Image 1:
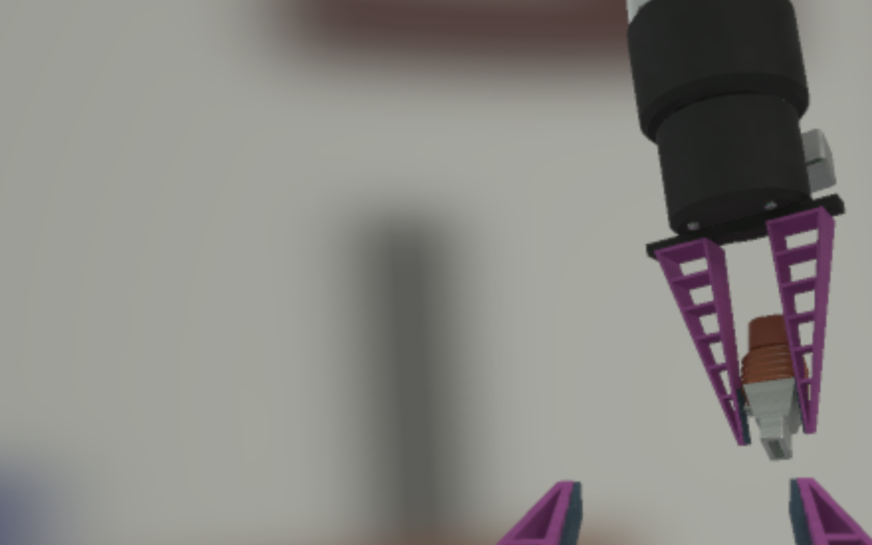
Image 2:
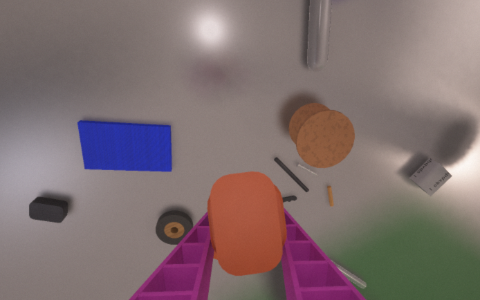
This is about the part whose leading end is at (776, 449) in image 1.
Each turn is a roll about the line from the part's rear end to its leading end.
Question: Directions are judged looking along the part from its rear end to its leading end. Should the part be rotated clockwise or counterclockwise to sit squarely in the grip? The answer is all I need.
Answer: Clockwise
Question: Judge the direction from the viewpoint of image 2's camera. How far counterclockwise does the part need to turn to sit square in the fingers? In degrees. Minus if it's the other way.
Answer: -6
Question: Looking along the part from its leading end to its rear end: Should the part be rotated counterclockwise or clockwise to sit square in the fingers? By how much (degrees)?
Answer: Counterclockwise, 6°
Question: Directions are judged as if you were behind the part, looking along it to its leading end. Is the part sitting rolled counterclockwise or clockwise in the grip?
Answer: Counterclockwise
